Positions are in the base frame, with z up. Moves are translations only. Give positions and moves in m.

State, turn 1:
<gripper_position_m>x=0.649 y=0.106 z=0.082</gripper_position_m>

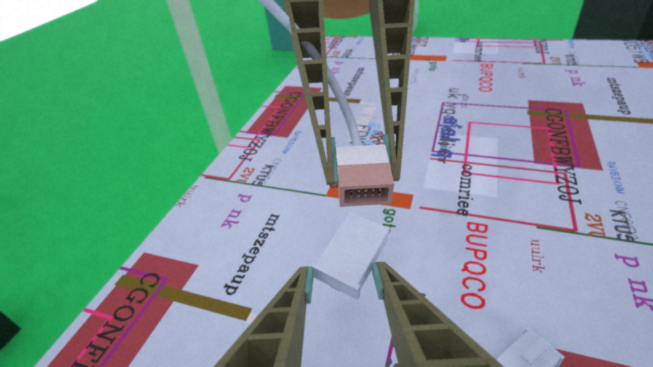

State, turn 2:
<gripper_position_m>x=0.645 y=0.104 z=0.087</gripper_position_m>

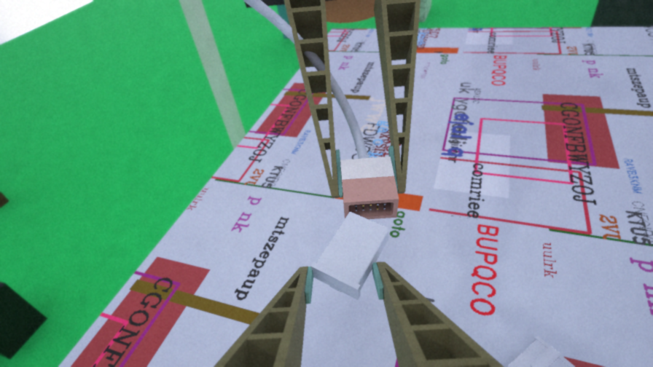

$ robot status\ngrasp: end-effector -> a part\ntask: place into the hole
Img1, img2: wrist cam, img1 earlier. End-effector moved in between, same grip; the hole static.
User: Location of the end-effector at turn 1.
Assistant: x=0.649 y=0.106 z=0.082
